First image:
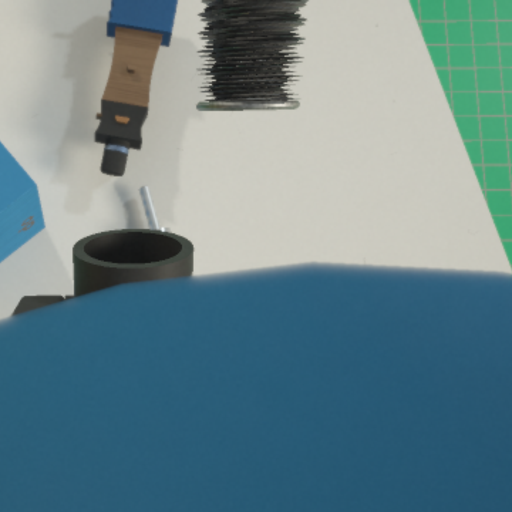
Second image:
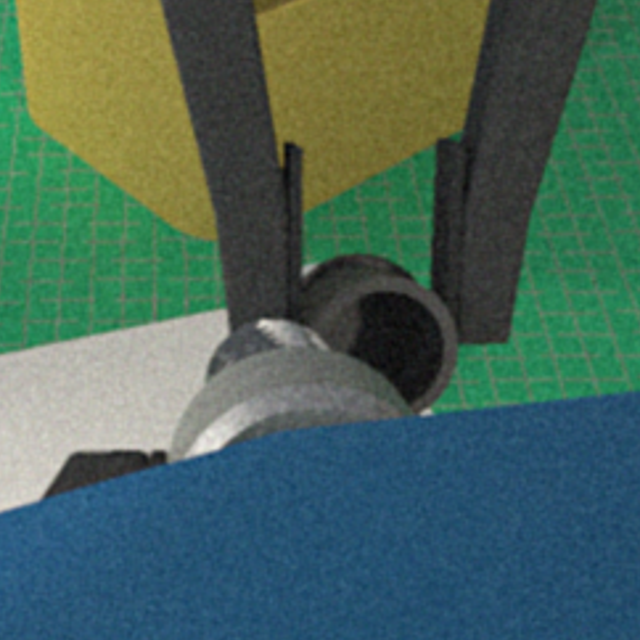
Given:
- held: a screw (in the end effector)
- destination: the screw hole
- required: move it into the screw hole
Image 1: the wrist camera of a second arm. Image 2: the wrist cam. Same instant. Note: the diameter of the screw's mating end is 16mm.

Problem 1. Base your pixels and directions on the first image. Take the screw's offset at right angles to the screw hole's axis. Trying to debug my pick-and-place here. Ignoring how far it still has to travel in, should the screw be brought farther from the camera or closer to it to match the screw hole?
Closer

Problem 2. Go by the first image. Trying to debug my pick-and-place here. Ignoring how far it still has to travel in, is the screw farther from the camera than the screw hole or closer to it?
Farther

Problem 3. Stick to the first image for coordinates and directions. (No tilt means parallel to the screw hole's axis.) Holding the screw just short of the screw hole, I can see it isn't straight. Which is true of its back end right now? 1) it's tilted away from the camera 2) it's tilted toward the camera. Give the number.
1

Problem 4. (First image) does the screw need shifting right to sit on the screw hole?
no
